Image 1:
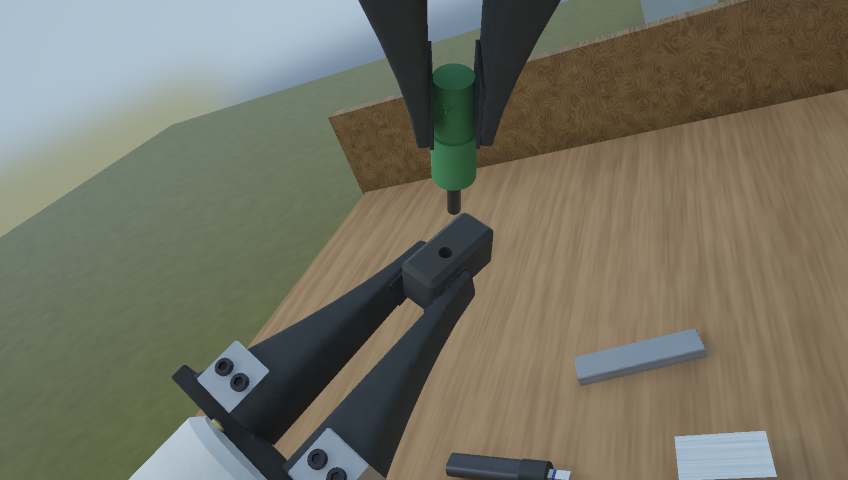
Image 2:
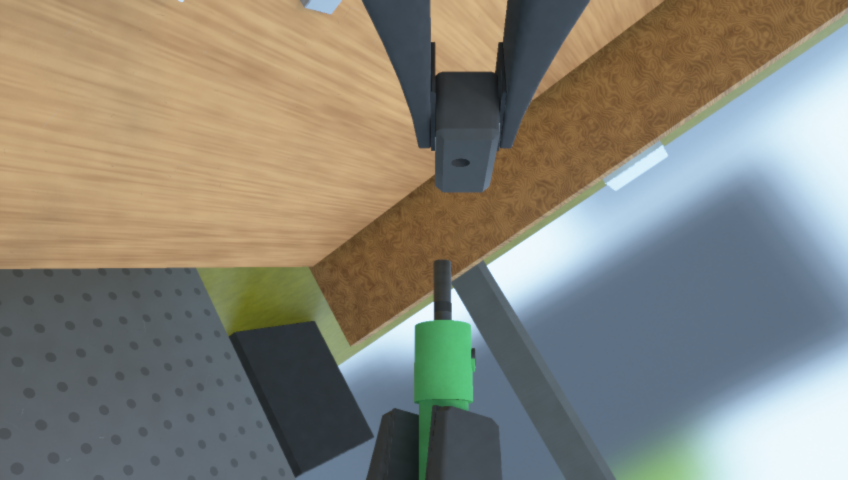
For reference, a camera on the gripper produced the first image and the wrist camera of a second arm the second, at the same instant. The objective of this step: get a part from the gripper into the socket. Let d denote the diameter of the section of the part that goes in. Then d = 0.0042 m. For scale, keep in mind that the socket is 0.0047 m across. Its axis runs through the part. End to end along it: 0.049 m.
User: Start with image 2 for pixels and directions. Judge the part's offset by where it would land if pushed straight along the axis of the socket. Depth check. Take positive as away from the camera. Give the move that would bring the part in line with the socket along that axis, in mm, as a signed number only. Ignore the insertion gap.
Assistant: +2
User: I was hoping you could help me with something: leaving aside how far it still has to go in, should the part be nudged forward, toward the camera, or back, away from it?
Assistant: back
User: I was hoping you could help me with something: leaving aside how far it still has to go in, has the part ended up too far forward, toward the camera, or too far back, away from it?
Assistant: forward
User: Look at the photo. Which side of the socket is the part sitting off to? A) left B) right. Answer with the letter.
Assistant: A
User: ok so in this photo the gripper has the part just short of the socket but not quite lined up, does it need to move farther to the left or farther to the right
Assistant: farther to the right
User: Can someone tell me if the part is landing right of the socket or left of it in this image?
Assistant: It's landing left of it.
